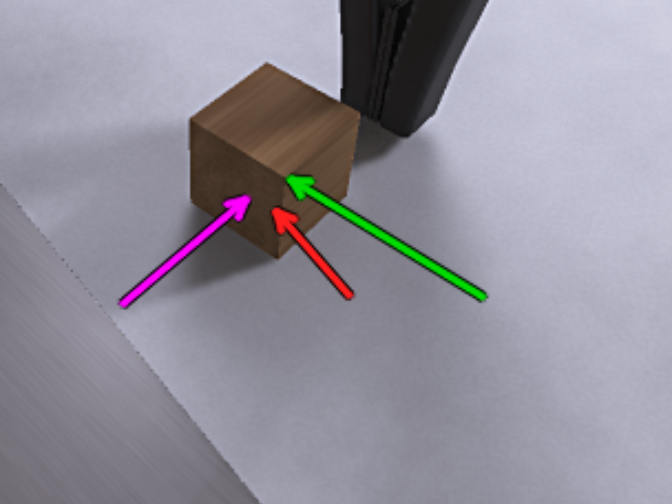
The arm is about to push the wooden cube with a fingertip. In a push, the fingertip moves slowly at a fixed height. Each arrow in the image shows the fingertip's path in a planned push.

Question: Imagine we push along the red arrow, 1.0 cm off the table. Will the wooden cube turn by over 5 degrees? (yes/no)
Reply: yes
